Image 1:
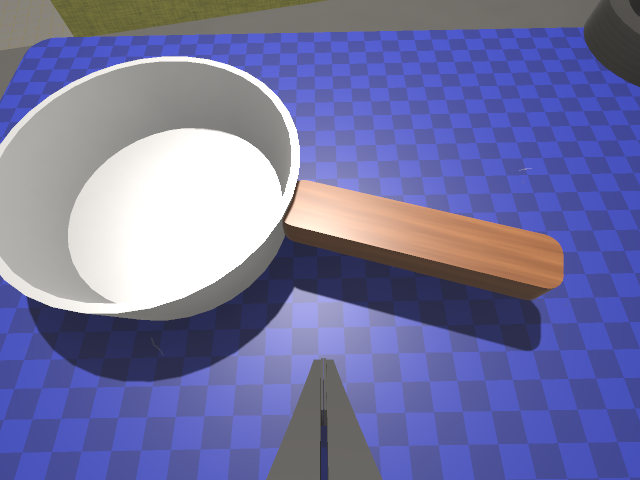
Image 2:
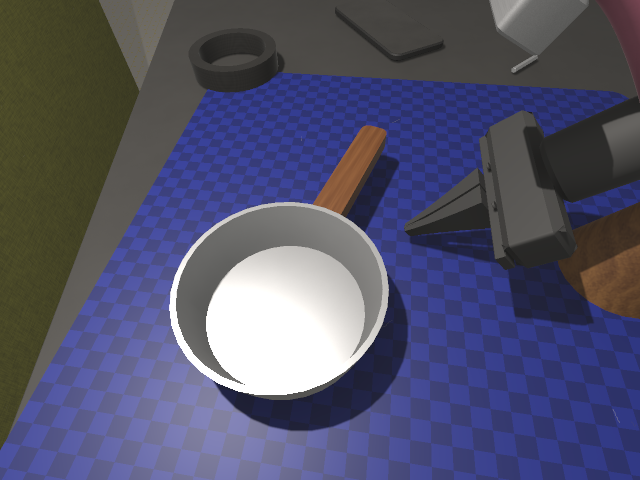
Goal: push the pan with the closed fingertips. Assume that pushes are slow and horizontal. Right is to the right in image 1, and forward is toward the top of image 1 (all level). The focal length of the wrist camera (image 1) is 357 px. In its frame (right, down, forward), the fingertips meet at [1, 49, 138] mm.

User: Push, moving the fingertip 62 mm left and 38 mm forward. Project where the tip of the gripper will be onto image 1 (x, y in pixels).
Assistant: [181, 273]

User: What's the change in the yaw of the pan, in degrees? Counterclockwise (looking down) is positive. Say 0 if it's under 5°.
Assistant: -14
